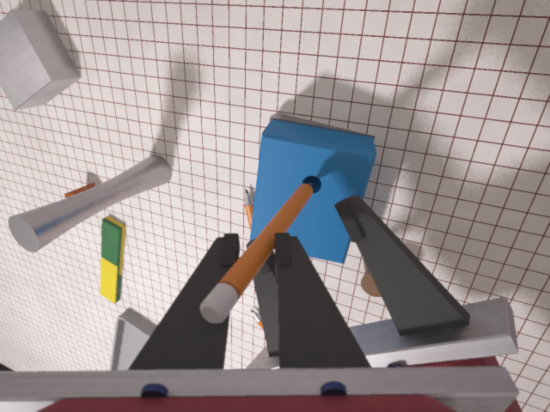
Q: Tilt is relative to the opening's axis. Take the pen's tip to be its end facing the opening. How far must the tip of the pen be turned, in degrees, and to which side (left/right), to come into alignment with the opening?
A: 11.3 degrees, left
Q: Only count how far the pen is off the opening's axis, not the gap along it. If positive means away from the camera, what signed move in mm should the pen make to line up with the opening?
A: +1.7 mm
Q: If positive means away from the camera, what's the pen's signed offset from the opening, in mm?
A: -1.7 mm
